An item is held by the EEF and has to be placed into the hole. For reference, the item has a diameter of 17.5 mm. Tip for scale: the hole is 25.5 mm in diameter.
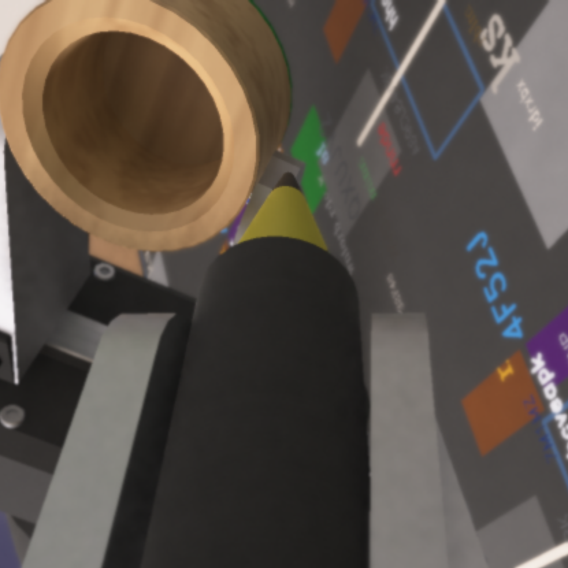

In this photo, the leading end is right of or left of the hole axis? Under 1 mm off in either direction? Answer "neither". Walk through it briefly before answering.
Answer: Leading end at (288, 177), hole at (129, 133)
Gap along the axis ≈ 1.5 mm
Pushed straight in, it lands at (290, 174)
Its miss has a component of 155.2 px right
Scale that way ≈ 7.03 px/mm
Offset = 155.2 / 7.03 = 22.1 mm
Answer: Right
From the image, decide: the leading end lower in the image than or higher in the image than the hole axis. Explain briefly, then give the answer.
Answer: Leading end at (288, 177), hole at (129, 133)
Gap along the axis ≈ 1.5 mm
Pushed straight in, it lands at (290, 174)
Its miss has a component of 38.9 px down in the image
Scale that way ≈ 7.17 px/mm
Offset = 38.9 / 7.17 = 5.4 mm
Answer: Lower
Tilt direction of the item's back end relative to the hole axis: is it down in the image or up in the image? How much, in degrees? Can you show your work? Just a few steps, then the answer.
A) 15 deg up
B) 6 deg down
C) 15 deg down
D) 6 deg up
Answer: Leading end at (288, 177)
50 mm back along its center line: (271, 425)
If it were straight, that would be at (187, 379)
The difference has a component of 49.2 px down in the image
At about 9.12 px/mm, that's 49.2 / 9.12 = 5.4 mm
Its back end leans asin(5.4 / 50) = 6° that way, so its leading end points up in the image
Answer: B
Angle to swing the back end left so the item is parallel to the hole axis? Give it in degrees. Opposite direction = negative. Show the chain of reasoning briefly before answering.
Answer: Leading end at (288, 177)
50 mm back along its center line: (271, 425)
If it were straight, that would be at (187, 379)
The difference has a component of 74.5 px right
At about 11.05 px/mm, that's 74.5 / 11.05 = 6.7 mm
Its back end leans asin(6.7 / 50) = 8° that way, so its leading end points left
Answer: 8
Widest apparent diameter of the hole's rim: 205 px
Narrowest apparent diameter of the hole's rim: 162 px
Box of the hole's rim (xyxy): [37, 34, 220, 219]
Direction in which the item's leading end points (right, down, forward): [-0.08, -0.67, 0.74]
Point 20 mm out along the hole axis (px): (70, 184)
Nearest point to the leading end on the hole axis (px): (125, 136)
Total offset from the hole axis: 22.7 mm
